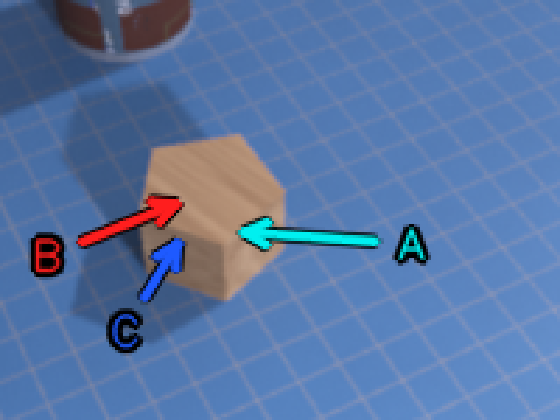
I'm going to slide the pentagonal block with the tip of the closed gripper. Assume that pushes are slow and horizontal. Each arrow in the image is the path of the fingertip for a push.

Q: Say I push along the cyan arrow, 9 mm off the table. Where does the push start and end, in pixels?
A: From (374, 241) to (244, 232)

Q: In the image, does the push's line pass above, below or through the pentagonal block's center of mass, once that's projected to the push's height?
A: Through it

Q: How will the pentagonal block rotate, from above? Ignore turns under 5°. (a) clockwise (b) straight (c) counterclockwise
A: b
